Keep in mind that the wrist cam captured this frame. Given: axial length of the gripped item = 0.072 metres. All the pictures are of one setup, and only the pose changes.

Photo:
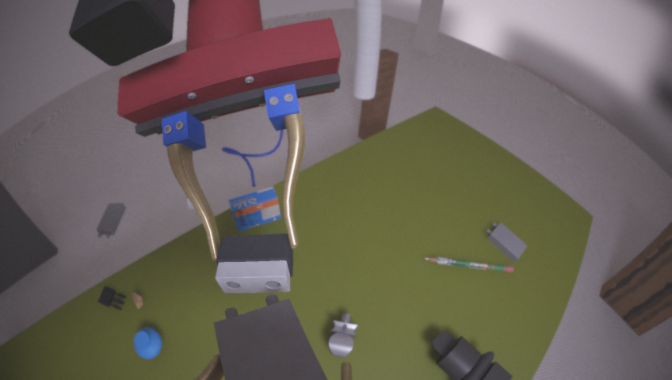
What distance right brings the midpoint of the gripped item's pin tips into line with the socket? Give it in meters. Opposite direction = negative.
-0.0001

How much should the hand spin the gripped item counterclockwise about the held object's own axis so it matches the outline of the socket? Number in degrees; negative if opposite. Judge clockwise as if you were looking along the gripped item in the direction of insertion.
-1

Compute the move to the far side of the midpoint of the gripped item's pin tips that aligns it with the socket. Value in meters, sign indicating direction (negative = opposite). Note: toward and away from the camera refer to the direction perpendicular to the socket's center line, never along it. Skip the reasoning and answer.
0.0000

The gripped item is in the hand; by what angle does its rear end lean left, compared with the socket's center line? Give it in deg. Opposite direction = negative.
-16

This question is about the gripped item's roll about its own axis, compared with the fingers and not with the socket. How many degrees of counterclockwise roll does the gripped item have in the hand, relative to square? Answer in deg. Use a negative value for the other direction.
2

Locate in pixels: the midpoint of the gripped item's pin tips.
[250, 304]

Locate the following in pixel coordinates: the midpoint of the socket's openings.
[252, 285]

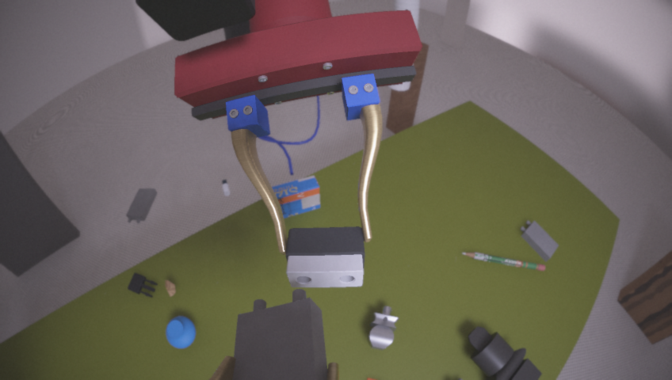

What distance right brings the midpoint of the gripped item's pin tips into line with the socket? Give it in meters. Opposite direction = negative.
0.0225

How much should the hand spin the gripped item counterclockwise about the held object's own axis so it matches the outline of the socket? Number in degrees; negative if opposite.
-18

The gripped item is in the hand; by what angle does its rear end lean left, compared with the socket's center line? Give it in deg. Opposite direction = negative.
-5

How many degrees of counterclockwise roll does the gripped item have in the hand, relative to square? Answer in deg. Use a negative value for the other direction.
19

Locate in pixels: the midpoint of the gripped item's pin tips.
[279, 297]

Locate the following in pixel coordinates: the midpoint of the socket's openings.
[325, 280]

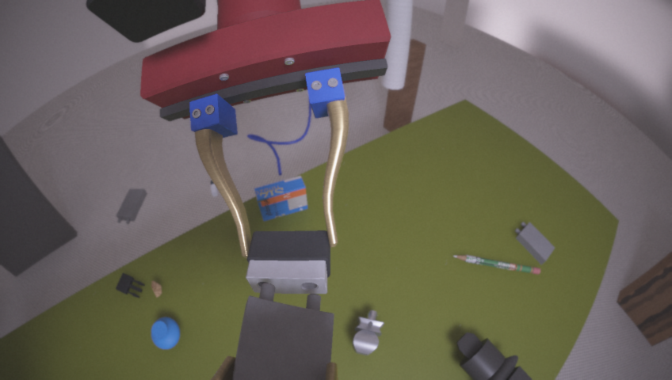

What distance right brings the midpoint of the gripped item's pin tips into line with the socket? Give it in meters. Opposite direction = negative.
-0.0024

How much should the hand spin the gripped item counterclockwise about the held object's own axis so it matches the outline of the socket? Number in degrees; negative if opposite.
24

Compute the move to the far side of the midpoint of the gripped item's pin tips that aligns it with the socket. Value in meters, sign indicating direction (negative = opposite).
0.0045

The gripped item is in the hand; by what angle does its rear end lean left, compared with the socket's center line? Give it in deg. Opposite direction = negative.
3

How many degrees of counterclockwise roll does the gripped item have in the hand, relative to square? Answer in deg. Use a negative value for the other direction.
-24

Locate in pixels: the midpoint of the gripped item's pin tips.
[291, 290]

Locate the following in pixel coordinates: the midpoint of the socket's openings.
[287, 286]

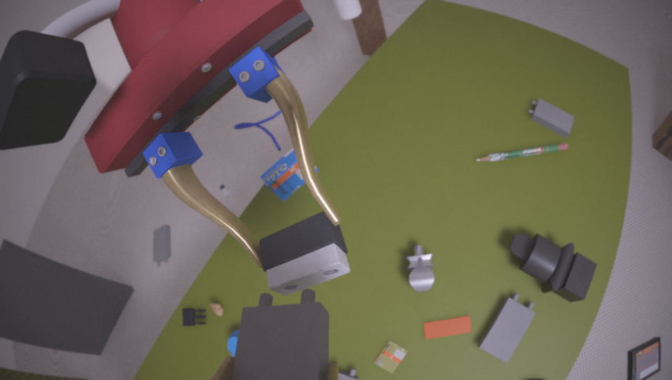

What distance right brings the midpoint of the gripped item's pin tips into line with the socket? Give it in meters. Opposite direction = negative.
0.0120

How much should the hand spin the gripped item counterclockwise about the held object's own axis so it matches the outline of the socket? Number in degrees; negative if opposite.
8

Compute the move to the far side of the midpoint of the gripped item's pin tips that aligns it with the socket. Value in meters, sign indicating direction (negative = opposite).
-0.0021

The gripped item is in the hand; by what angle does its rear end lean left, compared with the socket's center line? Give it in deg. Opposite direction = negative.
14

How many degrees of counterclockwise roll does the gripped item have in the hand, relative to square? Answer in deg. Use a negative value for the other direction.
14

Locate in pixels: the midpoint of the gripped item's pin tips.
[286, 293]

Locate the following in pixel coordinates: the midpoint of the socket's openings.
[309, 281]

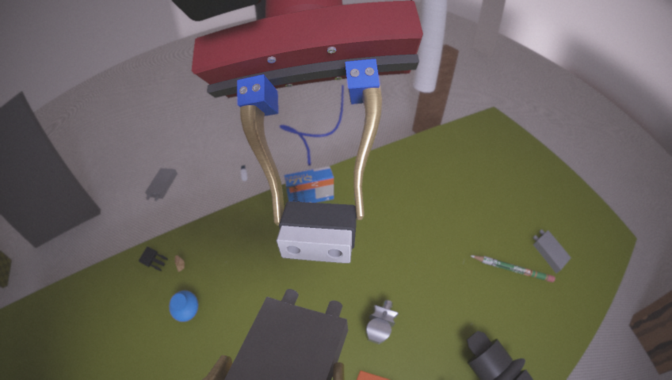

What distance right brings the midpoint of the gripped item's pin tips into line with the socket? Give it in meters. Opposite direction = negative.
-0.0042

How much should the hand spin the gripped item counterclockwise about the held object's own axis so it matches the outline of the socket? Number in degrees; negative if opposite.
-3

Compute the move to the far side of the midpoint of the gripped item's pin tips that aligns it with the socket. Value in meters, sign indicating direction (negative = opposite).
-0.0006

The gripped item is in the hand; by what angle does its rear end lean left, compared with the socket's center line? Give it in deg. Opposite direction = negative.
11

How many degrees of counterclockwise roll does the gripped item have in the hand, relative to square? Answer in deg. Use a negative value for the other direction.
3

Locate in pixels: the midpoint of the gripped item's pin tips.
[314, 297]

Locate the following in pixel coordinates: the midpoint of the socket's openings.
[313, 252]

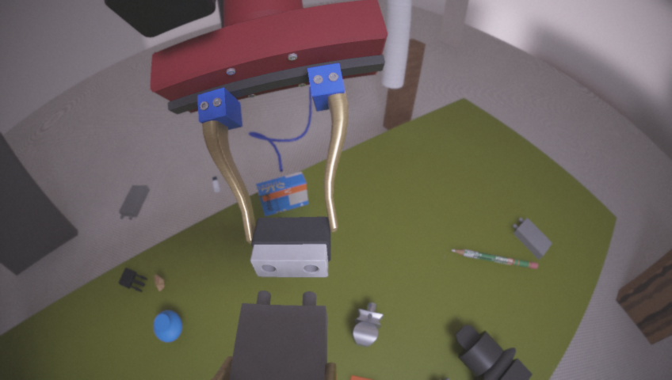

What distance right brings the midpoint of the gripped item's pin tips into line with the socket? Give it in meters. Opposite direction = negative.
0.0000

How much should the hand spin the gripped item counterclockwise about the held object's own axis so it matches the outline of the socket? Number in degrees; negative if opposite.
0

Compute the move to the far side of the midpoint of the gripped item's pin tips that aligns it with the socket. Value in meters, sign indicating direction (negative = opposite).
0.0000

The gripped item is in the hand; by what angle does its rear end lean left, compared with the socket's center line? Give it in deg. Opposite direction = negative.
0

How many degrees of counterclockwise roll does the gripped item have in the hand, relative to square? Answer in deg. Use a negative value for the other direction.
0

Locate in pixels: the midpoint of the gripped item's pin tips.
[286, 293]

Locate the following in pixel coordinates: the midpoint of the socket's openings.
[289, 269]

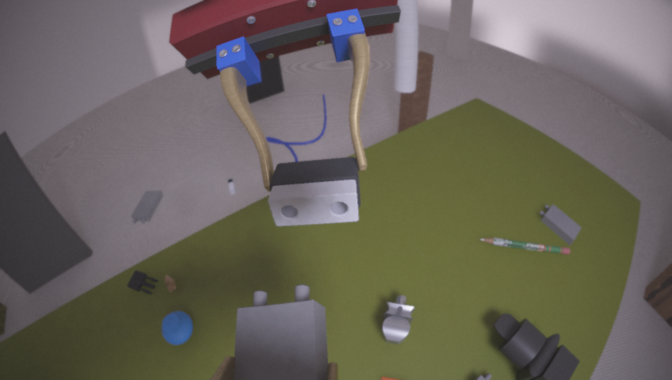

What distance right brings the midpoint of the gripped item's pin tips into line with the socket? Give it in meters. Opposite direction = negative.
0.0095

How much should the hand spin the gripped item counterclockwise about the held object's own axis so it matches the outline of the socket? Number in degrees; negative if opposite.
-13

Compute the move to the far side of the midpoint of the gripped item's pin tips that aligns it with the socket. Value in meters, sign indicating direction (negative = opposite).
-0.0332

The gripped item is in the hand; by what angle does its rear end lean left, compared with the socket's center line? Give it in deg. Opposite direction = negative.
-7

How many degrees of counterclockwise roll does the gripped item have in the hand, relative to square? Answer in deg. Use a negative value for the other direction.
17

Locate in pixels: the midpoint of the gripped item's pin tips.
[280, 289]

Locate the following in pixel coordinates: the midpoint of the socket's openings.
[313, 211]

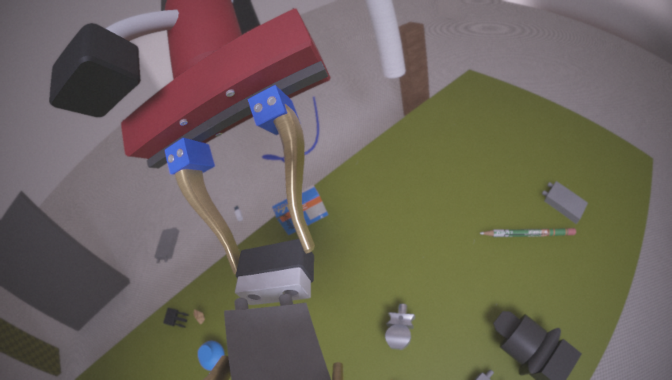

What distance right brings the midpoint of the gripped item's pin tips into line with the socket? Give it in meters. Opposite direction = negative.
0.0043

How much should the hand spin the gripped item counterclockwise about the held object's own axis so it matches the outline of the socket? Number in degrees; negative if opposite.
28

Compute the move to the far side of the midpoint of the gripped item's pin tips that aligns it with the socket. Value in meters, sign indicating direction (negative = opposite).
0.0071

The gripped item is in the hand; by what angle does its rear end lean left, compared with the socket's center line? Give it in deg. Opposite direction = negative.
-14

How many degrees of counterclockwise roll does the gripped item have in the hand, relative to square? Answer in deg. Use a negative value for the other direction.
-13

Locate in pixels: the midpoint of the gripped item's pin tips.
[263, 298]

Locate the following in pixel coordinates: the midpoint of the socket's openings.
[271, 296]
